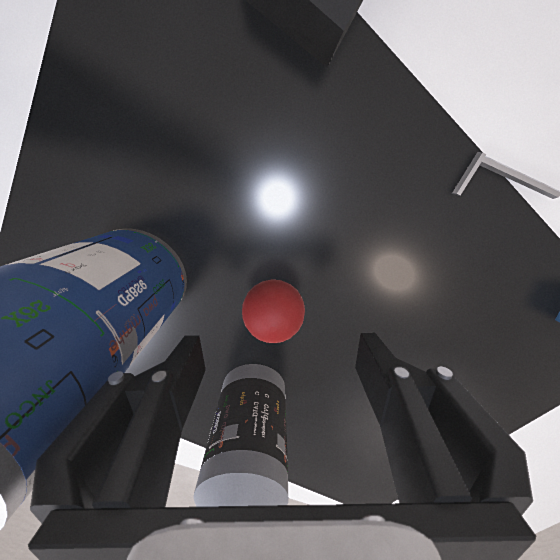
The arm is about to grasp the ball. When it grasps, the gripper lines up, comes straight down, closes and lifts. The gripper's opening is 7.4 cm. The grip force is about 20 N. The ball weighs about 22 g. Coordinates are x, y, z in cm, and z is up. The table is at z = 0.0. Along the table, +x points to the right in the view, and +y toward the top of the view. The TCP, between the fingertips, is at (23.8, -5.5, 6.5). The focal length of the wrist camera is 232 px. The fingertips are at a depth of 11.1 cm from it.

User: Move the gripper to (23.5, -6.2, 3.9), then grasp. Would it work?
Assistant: No.

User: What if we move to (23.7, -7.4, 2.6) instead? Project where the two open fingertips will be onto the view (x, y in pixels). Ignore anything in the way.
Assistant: (223, 336) and (334, 334)

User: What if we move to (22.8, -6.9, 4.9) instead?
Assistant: (197, 354) and (328, 352)
